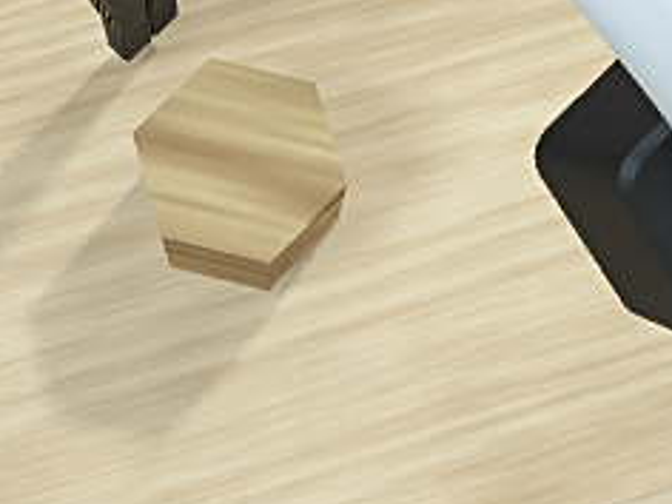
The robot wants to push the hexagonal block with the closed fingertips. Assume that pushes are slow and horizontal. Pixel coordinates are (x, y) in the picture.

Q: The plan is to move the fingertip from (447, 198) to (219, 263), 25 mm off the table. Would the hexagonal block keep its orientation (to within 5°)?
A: No
